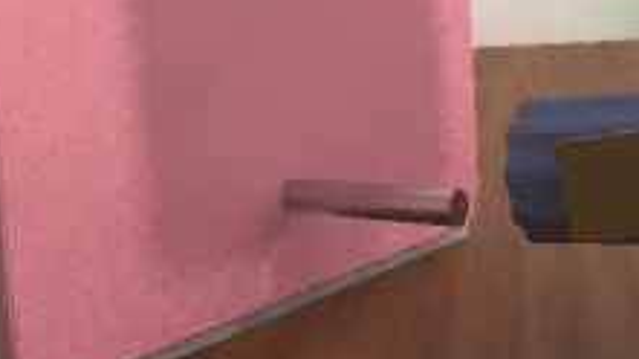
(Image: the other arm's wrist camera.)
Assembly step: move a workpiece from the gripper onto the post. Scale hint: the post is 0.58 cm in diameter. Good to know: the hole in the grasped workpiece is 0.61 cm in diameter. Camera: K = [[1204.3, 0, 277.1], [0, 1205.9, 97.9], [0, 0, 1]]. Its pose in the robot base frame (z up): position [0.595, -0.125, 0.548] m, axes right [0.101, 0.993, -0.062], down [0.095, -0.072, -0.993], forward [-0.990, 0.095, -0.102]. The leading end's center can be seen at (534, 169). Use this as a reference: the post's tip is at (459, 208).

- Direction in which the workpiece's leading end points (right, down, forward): [-0.82, 0.05, 0.57]
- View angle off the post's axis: 61°
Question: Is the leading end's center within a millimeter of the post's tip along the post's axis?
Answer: No
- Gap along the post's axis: 13 mm
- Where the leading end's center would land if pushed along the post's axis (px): (455, 164)
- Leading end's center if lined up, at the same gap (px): (537, 214)
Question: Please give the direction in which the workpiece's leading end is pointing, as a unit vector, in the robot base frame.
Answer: [-0.64, -0.76, -0.06]
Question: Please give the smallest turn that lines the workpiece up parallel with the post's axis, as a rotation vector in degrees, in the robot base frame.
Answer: [-2, 2, -4]
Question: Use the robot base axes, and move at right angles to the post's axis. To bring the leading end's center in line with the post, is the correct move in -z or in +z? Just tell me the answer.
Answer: -z
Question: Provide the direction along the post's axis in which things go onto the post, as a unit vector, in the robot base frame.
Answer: [-0.69, -0.72, 0.00]
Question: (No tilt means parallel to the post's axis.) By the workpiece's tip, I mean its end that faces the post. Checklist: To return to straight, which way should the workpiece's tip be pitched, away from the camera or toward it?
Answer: The tip should be pitched 3° away from the camera.
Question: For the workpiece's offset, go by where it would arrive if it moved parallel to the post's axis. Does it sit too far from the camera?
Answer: No.
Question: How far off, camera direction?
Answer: 2 mm too close to the camera.
